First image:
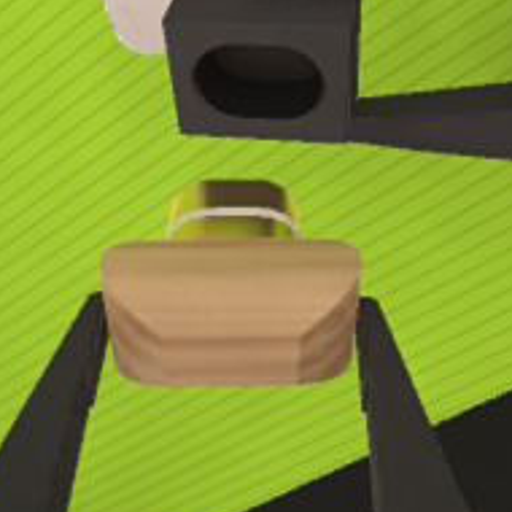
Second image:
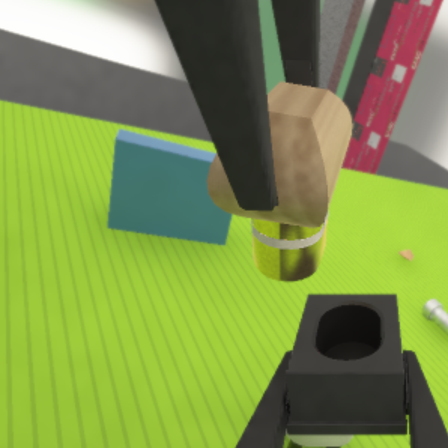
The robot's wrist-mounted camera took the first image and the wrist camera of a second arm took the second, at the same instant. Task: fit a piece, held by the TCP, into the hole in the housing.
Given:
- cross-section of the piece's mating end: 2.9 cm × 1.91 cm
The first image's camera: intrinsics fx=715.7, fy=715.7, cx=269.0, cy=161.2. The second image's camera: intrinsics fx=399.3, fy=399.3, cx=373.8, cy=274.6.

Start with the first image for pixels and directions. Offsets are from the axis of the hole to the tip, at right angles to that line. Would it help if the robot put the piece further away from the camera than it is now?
No
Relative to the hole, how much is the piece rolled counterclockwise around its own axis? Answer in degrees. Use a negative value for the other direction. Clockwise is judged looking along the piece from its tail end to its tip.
-3
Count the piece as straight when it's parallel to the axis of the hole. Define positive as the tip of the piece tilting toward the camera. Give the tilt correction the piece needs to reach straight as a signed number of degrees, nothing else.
11
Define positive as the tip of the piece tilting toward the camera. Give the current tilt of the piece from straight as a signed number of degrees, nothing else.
-11
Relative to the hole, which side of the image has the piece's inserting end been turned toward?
Left
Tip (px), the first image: [234, 211]
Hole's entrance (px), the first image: [258, 86]
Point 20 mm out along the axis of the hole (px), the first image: [243, 138]
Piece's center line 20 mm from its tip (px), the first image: [233, 269]
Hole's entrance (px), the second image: [349, 327]
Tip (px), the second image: [291, 252]
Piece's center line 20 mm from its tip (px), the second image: [292, 194]
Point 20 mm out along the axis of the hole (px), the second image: [347, 274]
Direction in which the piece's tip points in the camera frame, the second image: [-0.14, 0.77, 0.62]
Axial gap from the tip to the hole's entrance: 26.3 mm
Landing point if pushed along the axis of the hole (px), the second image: [299, 323]
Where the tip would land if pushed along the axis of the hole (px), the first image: [253, 140]
